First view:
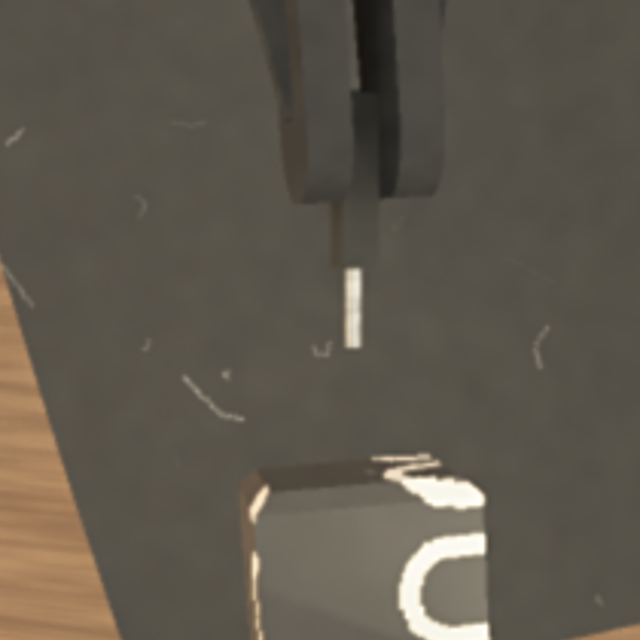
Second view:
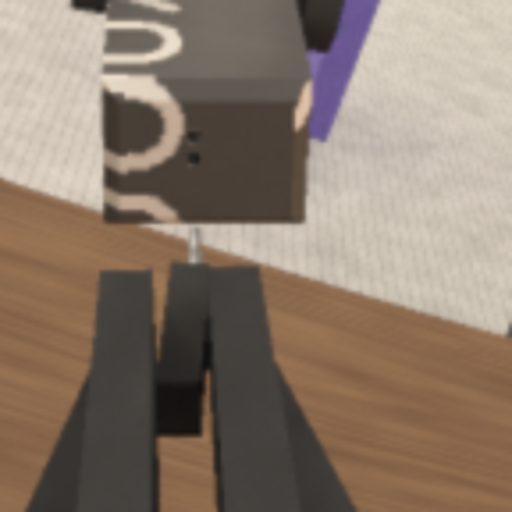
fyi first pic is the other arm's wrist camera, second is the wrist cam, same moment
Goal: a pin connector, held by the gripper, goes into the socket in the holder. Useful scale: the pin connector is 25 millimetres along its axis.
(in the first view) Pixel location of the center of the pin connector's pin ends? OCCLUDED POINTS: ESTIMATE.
[353, 347]

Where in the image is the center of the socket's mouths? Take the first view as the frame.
[368, 473]

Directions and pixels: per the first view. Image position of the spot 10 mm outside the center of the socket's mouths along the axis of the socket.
[361, 368]

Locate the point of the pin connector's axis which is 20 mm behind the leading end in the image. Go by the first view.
[354, 140]

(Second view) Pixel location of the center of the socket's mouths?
[193, 148]

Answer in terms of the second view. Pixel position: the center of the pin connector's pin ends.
[196, 242]

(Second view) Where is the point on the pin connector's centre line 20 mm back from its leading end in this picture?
[182, 375]

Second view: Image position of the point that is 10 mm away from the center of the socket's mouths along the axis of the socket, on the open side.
[195, 199]

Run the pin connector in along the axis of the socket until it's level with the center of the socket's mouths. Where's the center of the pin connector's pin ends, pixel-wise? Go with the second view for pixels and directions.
[193, 179]

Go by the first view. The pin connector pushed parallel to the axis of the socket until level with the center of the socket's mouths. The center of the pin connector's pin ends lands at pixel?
[361, 467]

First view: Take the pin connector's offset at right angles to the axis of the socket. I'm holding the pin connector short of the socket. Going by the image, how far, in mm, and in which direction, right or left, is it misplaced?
0.6 mm, left

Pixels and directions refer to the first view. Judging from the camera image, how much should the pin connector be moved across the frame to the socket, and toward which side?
0.6 mm toward the right

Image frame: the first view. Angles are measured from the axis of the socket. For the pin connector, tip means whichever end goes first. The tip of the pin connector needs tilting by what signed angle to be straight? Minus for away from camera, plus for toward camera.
-2°

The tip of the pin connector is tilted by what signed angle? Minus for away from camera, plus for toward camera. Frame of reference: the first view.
+2°

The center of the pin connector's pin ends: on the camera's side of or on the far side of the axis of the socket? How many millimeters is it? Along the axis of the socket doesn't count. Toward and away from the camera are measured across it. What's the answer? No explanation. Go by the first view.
Far side, 3.6 mm

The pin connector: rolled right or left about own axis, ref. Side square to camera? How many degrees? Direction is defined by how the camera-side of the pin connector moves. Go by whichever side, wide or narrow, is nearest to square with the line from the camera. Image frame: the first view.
Can't tell exactly from this view: probably between 21° left and 18° right. I'd look again from closer, or from another side.

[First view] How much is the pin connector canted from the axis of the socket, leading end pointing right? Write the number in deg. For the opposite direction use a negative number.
-4

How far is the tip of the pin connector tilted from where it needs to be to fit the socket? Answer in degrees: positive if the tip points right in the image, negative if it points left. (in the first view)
-4°
